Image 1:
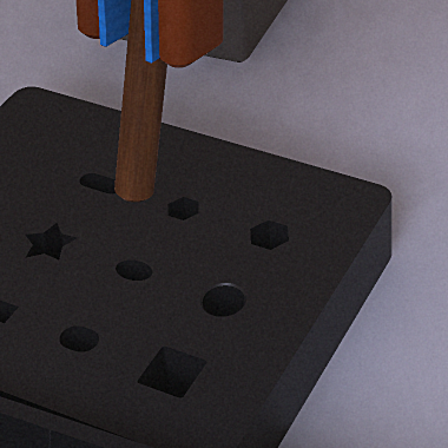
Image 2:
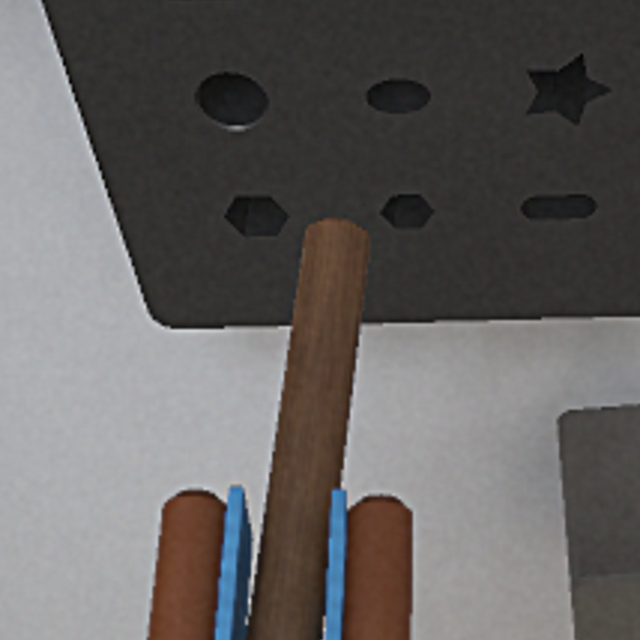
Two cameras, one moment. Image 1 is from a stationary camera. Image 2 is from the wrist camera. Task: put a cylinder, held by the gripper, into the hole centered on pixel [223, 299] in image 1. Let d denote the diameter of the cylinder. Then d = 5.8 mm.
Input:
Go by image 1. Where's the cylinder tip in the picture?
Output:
(133, 194)
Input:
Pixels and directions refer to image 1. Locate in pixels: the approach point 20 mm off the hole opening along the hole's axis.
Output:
(212, 208)
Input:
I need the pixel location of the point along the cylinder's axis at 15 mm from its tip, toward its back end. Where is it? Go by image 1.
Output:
(142, 108)
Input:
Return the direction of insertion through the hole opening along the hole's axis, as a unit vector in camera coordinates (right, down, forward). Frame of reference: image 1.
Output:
[0.01, 0.74, 0.67]
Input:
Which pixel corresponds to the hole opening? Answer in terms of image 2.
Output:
(232, 102)
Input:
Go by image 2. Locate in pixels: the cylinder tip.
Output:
(339, 229)
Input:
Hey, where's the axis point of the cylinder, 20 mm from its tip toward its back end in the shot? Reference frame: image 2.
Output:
(310, 440)
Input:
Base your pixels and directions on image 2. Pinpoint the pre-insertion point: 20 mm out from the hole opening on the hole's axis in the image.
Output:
(211, 247)
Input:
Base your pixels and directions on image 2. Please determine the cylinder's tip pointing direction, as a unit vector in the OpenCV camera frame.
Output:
[0.08, -0.91, 0.40]
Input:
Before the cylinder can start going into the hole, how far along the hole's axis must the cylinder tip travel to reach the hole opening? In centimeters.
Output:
2.08 cm
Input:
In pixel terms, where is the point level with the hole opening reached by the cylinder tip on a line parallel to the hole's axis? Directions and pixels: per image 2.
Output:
(348, 77)
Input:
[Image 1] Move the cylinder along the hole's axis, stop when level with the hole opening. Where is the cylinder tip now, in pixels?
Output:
(150, 289)
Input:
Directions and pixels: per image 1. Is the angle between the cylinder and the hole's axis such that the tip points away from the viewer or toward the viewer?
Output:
toward
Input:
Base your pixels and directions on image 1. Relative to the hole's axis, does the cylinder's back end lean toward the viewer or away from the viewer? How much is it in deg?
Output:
8 degrees away
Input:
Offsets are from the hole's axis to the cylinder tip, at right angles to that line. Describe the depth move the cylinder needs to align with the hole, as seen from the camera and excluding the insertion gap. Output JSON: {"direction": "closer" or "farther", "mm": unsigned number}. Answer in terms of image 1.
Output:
{"direction": "closer", "mm": 4.9}
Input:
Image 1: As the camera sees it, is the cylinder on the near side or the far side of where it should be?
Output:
the far side
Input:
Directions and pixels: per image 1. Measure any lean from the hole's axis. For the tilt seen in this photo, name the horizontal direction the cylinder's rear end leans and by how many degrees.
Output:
Right, 13°
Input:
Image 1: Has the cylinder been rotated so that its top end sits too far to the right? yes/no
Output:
yes
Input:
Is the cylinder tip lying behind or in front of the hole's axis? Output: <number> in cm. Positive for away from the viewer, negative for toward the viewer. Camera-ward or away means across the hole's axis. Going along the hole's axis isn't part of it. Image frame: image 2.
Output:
-0.51
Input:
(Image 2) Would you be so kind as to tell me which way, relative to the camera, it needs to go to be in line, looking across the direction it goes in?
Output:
Away from the camera
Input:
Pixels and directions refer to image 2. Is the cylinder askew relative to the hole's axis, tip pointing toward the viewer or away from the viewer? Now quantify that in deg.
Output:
15 degrees toward
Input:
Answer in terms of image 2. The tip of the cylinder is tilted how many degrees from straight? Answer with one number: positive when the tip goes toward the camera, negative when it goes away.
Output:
+15°
